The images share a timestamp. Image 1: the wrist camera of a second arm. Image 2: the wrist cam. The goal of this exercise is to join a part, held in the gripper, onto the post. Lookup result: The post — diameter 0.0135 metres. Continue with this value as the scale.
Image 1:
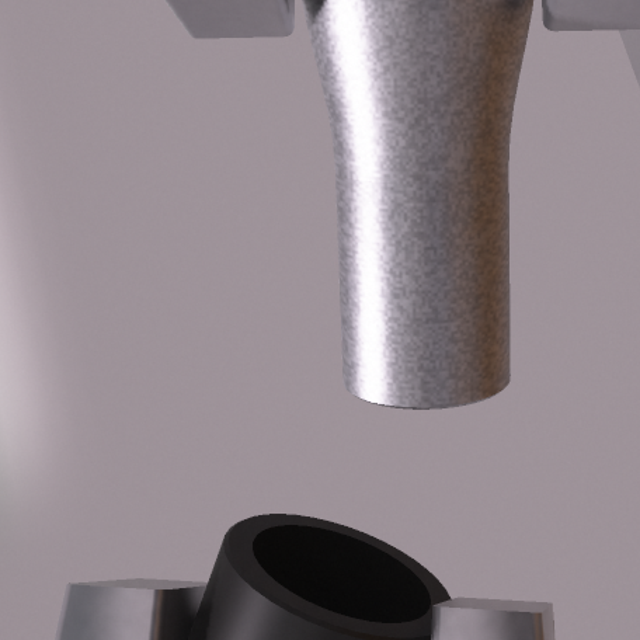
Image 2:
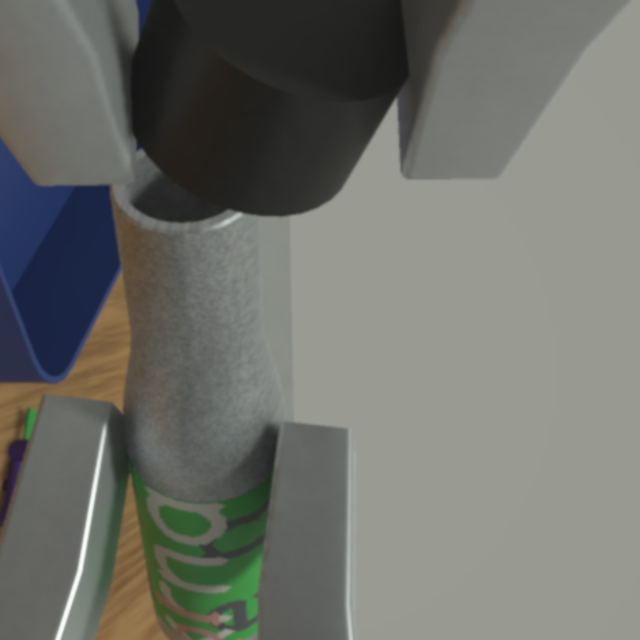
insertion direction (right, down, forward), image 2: [0.00, 0.66, 0.75]
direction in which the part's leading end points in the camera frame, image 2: [-0.34, 0.52, 0.78]
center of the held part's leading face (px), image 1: (342, 571)
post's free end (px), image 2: (184, 182)

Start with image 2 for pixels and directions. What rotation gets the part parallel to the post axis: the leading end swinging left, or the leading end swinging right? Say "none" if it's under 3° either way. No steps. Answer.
right

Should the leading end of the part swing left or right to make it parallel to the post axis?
right
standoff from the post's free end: 12.6 mm
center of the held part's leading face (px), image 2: (240, 123)
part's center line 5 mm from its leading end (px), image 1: (320, 629)

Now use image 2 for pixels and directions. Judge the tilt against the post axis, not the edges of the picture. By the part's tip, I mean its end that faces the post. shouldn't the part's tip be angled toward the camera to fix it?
yes

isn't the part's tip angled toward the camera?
no
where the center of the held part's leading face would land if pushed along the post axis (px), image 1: (336, 415)
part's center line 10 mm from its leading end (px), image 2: (284, 27)
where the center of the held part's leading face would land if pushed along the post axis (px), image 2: (245, 243)
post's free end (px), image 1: (426, 381)

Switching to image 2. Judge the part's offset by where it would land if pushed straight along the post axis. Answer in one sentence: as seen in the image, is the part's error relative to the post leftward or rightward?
Its error is rightward.

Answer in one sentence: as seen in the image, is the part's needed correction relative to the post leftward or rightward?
Its needed correction is leftward.

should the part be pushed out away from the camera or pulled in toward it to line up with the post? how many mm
pushed out away from the camera, 8.7 mm

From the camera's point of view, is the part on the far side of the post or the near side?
The near side

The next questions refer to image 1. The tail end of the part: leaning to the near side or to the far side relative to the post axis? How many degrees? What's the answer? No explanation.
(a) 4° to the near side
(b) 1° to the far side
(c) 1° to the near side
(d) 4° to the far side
a

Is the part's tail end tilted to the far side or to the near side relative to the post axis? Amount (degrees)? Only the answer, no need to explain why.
near side, 4°
